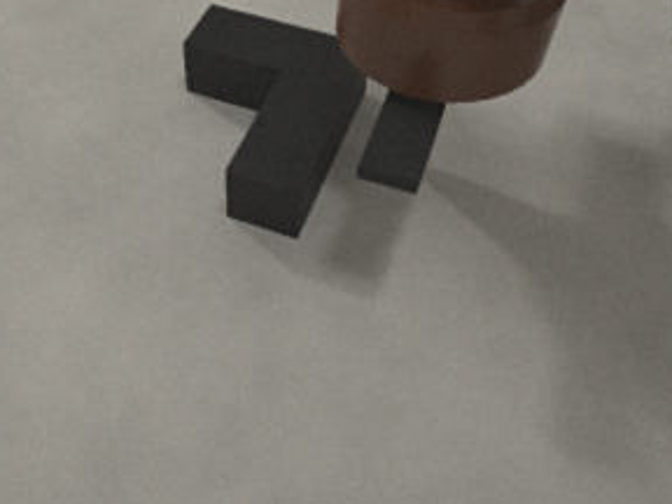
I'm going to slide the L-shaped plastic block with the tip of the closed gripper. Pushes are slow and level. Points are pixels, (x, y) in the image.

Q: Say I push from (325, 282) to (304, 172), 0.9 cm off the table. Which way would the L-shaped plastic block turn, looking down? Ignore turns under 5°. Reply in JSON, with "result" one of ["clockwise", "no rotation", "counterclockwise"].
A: {"result": "clockwise"}
